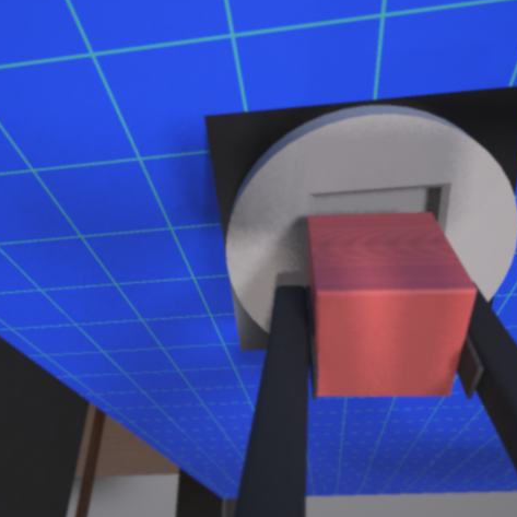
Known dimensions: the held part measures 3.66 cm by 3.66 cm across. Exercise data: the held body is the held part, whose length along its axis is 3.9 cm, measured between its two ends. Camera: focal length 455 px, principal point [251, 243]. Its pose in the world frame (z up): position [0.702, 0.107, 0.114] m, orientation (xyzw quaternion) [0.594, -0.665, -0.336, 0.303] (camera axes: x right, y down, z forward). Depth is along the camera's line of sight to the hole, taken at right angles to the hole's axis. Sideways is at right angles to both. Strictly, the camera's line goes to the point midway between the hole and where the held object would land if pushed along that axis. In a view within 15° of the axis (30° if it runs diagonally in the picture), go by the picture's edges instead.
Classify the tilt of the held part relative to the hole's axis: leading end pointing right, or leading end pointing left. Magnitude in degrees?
1° right
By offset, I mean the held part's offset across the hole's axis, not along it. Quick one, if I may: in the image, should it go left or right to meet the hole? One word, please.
right
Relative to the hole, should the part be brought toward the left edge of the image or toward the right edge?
It should be brought toward the right edge.
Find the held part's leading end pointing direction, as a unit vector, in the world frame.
[-0.37, -0.02, -0.93]
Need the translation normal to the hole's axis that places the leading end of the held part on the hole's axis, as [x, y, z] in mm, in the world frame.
[1.2, -4.9, -0.5]
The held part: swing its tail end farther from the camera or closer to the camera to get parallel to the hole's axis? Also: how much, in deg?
1° closer
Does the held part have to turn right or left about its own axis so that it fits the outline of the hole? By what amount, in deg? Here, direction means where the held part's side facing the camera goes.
2° left
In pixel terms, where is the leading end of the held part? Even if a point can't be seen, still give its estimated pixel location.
[364, 262]
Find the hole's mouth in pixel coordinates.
[376, 248]
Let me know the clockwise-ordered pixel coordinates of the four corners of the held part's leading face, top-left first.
[310, 216], [427, 212], [413, 303], [309, 305]
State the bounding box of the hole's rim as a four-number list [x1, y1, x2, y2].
[314, 189, 444, 299]
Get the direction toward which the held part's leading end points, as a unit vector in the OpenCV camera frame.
[0.05, -0.53, 0.85]
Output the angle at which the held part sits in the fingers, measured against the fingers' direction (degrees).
5
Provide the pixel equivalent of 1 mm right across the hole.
3.1
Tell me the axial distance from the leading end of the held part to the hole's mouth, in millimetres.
6
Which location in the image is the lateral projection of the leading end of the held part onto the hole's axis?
[379, 257]
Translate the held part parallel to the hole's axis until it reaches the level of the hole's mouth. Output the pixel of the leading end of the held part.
[361, 252]
